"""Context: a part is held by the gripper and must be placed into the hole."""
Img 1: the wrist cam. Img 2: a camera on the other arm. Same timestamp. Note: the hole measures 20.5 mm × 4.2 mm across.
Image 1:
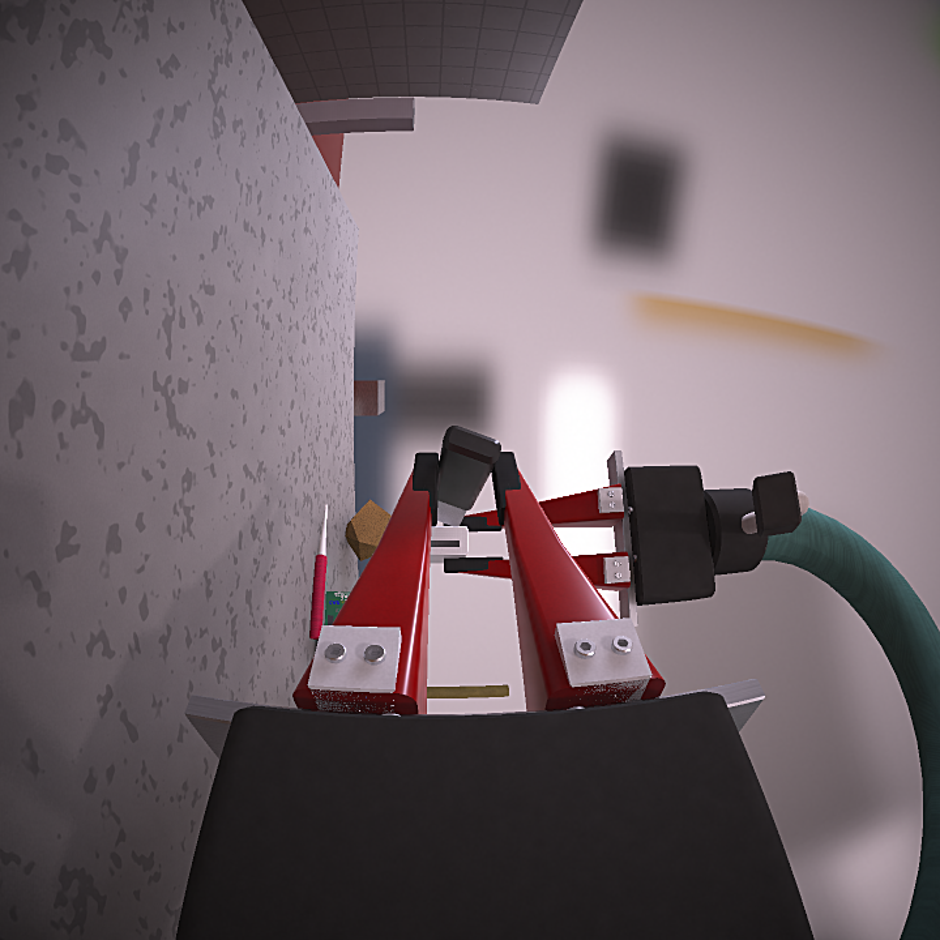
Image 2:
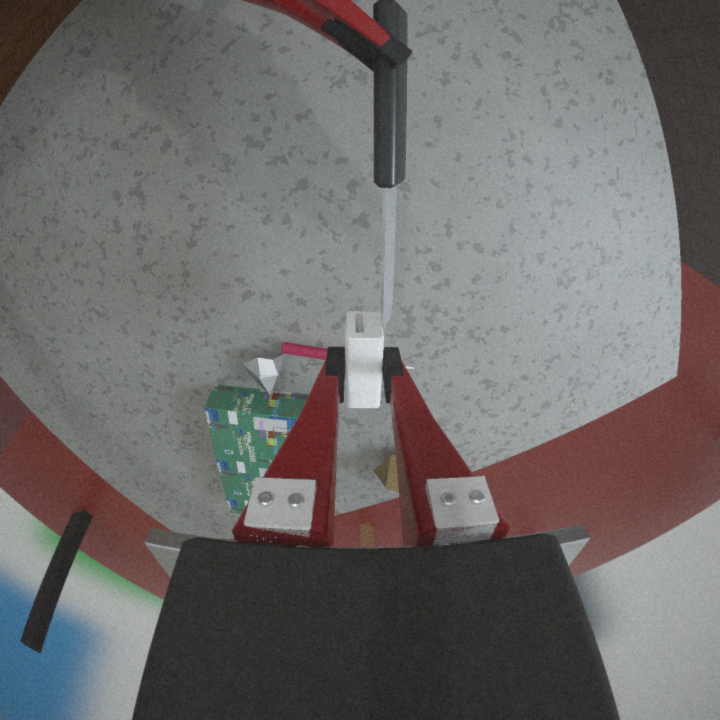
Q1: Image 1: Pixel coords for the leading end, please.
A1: (445, 523)
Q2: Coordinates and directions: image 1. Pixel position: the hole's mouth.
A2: (443, 543)
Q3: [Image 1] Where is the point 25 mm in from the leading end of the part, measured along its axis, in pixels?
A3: (448, 515)
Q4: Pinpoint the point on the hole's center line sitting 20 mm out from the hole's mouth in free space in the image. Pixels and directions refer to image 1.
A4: (443, 538)
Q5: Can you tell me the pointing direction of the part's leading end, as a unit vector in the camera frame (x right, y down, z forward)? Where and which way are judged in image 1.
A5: [-0.11, 0.29, 0.95]
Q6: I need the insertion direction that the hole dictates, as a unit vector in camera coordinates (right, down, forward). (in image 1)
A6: [-0.06, 0.32, 0.95]
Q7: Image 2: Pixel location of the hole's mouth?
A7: (359, 322)
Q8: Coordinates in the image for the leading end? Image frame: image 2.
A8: (386, 323)
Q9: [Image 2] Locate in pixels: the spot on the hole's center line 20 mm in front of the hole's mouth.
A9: (360, 286)
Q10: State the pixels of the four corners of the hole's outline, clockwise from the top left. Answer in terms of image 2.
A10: (355, 313), (363, 313), (364, 332), (355, 332)
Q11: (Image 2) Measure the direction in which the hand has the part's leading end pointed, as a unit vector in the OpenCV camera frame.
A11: [0.01, 0.80, 0.60]
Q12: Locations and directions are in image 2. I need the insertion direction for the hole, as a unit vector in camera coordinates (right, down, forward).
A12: [-0.01, 0.83, 0.56]
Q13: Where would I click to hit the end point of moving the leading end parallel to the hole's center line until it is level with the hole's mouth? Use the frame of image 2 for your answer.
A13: (386, 324)
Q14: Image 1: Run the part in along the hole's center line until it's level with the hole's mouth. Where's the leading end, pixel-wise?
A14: (445, 523)
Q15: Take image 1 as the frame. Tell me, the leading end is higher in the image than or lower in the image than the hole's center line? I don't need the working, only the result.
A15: higher
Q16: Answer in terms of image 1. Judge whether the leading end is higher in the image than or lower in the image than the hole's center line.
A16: higher
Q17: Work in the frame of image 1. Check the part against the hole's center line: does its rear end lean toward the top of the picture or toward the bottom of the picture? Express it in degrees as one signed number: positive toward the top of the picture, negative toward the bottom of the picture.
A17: -1
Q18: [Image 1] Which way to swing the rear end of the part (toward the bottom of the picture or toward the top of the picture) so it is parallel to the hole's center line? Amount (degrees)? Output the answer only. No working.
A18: 1° up
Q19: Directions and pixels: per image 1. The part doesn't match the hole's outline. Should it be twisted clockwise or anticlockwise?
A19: anticlockwise
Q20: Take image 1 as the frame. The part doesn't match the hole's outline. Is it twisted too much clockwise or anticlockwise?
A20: clockwise
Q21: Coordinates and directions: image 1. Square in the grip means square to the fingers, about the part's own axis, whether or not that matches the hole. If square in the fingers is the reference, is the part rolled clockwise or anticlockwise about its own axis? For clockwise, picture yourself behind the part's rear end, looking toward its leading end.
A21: clockwise
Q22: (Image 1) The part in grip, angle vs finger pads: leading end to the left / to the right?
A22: left
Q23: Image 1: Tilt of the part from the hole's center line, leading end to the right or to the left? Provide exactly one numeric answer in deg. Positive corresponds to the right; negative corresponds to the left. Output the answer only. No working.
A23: -3
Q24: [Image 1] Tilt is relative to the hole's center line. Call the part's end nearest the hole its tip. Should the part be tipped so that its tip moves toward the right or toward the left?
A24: Its tip should move toward the right.
